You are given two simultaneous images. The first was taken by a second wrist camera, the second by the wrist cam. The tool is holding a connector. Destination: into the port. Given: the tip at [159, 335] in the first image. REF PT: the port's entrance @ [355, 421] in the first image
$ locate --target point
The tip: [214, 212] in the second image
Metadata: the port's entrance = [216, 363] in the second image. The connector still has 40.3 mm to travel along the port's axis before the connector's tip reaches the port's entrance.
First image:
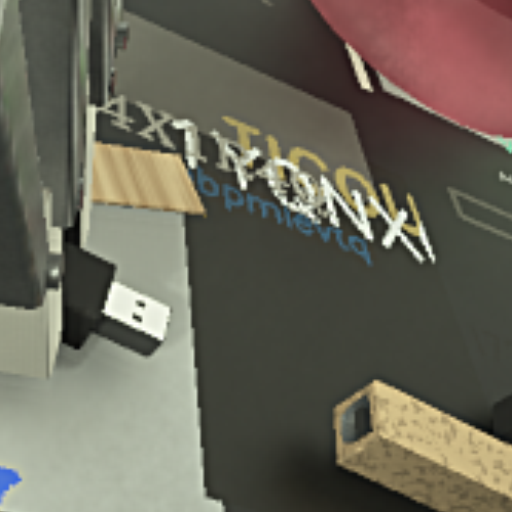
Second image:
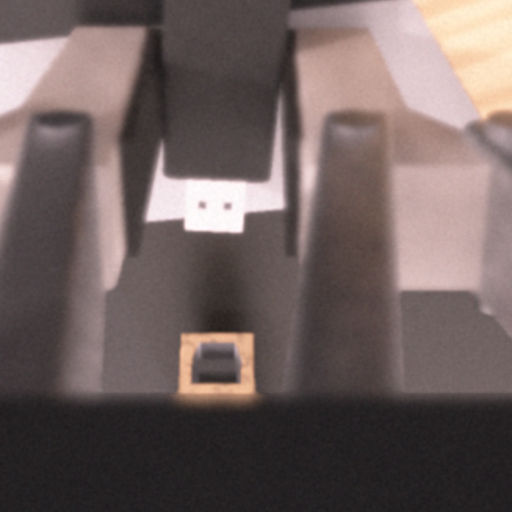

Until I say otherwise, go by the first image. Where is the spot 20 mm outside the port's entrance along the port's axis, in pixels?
[264, 377]
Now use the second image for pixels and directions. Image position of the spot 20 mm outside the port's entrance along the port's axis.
[212, 302]
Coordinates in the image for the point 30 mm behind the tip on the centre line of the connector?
[223, 57]
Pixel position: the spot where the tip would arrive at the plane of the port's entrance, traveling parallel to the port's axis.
[222, 347]
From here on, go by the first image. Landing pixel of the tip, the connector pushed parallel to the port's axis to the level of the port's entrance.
[344, 423]
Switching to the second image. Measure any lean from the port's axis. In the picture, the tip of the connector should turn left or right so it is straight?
right
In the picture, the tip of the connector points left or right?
left
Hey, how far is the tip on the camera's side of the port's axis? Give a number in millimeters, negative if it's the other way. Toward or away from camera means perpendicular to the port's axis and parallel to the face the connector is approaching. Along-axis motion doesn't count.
-3
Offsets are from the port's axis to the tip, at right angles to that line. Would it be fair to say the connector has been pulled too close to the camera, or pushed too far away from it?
pushed
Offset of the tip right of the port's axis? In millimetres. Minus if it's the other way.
1
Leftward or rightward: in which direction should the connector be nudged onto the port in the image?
Leftward
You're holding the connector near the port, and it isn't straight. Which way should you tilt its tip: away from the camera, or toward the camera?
away
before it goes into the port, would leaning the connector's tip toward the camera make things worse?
yes
